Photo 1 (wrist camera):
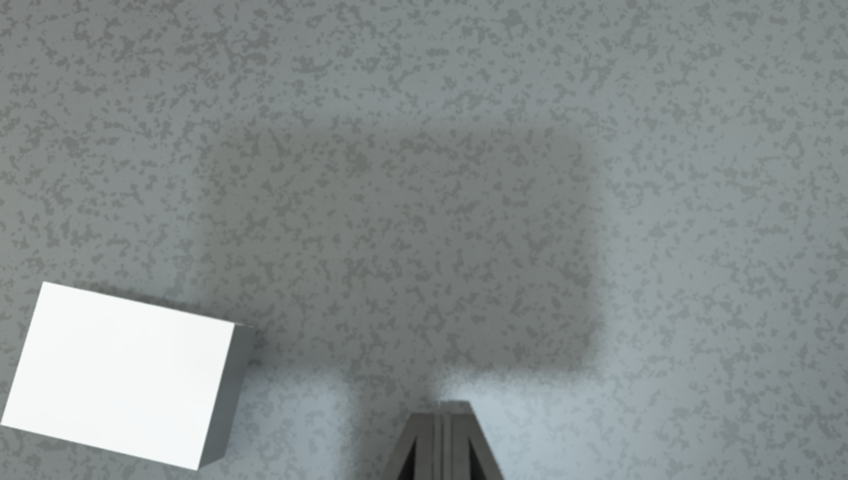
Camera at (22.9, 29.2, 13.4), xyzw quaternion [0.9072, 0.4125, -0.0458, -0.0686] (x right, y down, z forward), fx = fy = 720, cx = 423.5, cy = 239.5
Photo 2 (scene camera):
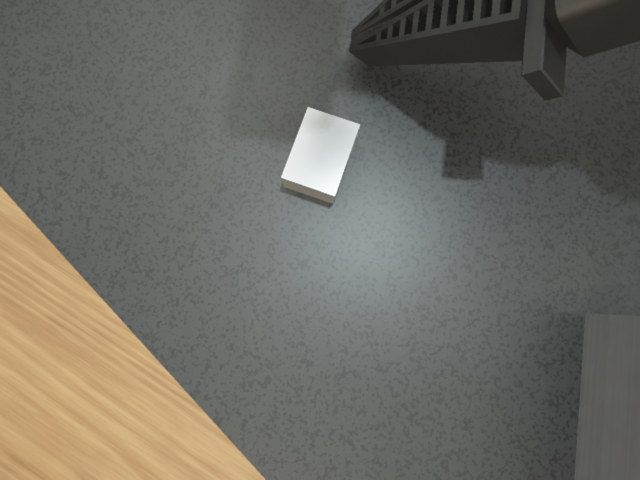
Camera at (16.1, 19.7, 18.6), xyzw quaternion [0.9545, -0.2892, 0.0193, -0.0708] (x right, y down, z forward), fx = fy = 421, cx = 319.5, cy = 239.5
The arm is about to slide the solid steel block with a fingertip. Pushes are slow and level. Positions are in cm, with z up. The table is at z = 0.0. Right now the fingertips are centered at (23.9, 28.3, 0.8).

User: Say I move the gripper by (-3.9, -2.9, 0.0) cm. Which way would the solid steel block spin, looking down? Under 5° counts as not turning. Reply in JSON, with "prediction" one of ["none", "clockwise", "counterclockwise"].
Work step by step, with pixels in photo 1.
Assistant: The push goes from (442, 442) to (167, 381).
In photo 1, it goes mostly left.
The center of mass is at (137, 372).
The push's line passes through the center of mass.
Pushing left, through the center of mass, slides it with almost no turn.
Answer: {"prediction": "none"}
